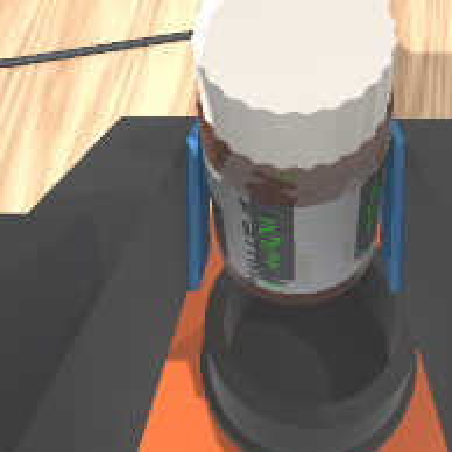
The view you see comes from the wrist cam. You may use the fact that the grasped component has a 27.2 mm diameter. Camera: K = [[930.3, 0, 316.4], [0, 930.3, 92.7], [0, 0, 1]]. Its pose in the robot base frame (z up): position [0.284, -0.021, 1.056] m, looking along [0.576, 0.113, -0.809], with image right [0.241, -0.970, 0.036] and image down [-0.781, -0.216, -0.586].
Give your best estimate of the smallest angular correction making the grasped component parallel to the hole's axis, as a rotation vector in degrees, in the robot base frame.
[2, -1, 0]

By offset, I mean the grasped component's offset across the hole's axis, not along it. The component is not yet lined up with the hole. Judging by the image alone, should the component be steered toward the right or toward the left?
Toward the right

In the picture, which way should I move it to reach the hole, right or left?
right

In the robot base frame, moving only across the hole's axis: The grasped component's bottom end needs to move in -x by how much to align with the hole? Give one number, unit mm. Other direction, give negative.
4.2

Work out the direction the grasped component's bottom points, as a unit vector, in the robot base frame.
[-0.01, -0.03, -1.00]

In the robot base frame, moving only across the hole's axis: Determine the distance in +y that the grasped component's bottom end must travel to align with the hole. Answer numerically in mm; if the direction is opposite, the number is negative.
-4.5

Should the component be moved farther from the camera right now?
No

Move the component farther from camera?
No

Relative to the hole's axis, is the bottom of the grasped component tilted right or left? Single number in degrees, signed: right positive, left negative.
1
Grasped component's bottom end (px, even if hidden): [296, 236]
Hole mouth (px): [312, 318]
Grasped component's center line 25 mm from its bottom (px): [295, 156]
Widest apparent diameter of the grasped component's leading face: 134 px
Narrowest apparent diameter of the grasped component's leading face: 119 px
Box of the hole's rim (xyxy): [225, 239, 398, 405]
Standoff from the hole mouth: 23.5 mm
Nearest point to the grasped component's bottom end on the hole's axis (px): [316, 263]
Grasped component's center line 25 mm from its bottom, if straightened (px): [300, 159]
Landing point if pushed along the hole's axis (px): [294, 292]
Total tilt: 2 degrees
